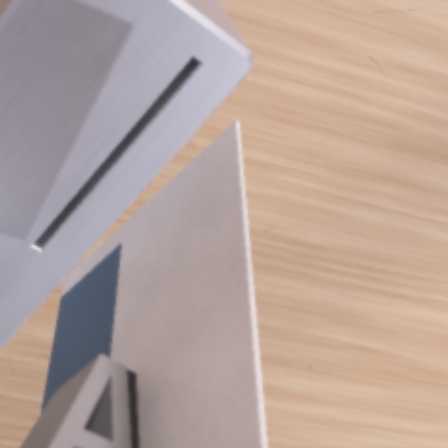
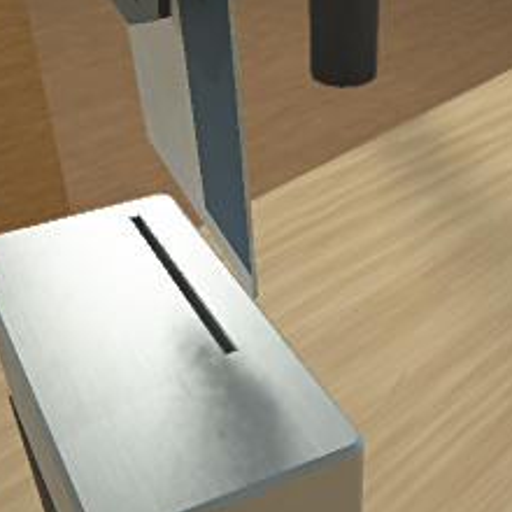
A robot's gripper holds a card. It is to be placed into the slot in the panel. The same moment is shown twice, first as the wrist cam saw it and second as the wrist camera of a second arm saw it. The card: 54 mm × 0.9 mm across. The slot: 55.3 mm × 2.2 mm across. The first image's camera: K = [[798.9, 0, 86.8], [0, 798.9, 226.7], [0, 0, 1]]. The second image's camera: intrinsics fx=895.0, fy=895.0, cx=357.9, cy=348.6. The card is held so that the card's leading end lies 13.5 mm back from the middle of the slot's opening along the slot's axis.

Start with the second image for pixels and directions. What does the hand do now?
Swing the card's tail end 11 degrees further from the camera, pivoting on its tip. Move the card 5.7 mm to the left and 2.4 mm nearer to the camera. Then slide it straight in.
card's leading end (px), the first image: (143, 207)
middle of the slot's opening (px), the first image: (111, 160)
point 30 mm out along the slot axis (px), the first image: (127, 243)
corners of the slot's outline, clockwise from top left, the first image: (192, 58), (200, 64), (41, 249), (33, 245)
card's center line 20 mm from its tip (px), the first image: (138, 275)
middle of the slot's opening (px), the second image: (178, 277)
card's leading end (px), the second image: (198, 211)
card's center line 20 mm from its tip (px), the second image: (187, 129)
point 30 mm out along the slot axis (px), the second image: (160, 144)
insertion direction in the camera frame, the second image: [-0.02, 0.77, 0.63]
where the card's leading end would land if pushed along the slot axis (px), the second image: (204, 267)
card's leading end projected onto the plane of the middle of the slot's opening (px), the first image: (135, 173)
